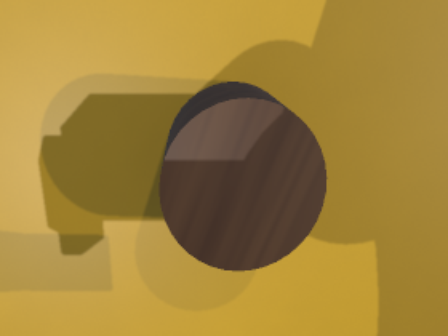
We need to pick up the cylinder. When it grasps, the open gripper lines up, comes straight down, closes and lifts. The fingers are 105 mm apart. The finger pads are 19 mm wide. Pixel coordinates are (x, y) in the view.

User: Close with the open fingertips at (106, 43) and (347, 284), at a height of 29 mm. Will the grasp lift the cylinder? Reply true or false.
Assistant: true
